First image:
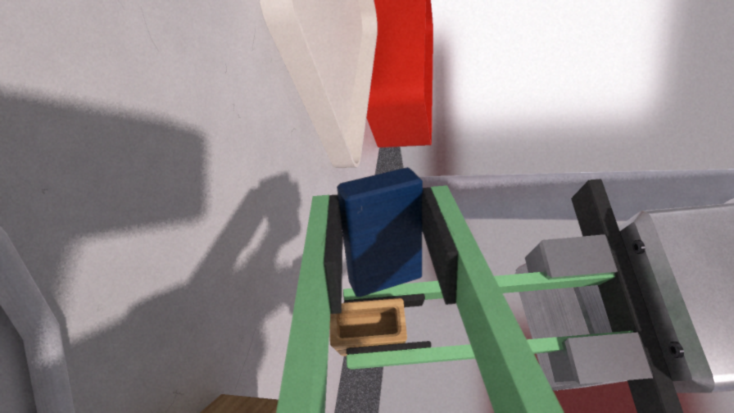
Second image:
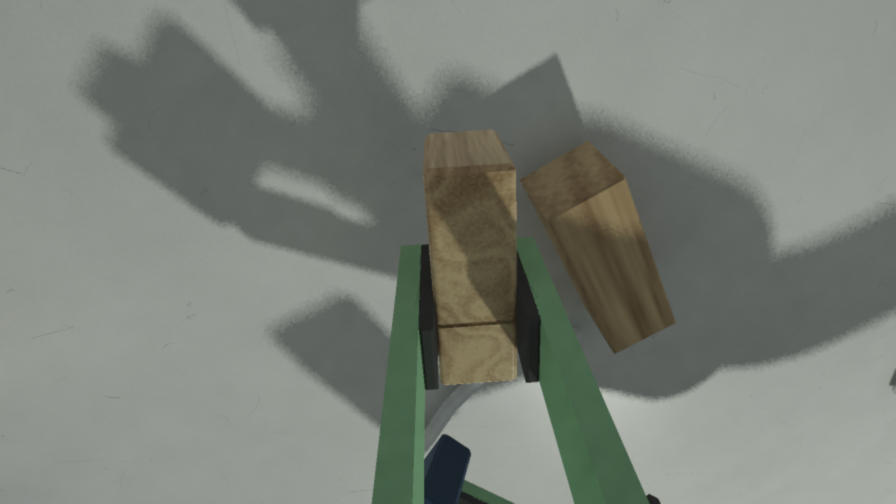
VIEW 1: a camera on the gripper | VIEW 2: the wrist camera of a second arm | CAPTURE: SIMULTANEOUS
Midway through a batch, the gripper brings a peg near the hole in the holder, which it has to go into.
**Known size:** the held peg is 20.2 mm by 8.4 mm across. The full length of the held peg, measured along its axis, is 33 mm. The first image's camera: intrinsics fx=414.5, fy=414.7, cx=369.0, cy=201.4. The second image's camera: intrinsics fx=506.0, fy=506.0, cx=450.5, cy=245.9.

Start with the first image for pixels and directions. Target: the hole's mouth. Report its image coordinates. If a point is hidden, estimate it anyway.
[367, 321]

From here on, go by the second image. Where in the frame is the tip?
[449, 468]

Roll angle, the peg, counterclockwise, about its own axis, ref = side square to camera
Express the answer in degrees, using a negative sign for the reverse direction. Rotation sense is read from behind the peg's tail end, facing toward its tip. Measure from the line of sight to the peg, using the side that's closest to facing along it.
-13

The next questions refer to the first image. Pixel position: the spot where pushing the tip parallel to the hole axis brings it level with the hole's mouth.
[384, 300]

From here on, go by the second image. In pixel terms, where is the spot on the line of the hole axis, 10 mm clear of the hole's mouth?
[475, 380]

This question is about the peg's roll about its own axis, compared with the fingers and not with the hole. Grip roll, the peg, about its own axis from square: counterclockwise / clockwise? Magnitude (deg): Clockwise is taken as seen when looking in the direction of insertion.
counterclockwise, 17°

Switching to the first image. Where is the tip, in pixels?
[385, 279]

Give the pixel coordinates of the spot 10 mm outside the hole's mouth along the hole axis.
[366, 317]

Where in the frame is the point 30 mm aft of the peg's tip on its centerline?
[380, 190]

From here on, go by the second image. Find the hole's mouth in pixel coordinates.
[473, 342]

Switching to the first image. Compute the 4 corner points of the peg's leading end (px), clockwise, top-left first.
[351, 281], [410, 263], [420, 278], [358, 297]

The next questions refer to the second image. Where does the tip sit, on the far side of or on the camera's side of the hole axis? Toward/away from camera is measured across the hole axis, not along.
camera's side

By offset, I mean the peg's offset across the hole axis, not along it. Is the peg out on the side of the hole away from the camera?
No

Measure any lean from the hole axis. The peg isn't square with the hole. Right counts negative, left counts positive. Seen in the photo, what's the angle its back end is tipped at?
33°

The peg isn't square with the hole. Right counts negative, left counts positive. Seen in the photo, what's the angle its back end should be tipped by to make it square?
-33°

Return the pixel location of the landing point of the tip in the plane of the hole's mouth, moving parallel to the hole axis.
[441, 364]

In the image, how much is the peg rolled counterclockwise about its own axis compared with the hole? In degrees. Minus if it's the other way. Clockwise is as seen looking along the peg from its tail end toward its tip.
17

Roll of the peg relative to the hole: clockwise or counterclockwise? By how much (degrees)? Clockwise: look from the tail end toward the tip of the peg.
counterclockwise, 17°

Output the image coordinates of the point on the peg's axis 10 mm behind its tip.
[427, 496]

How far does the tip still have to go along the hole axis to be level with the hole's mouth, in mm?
28 mm
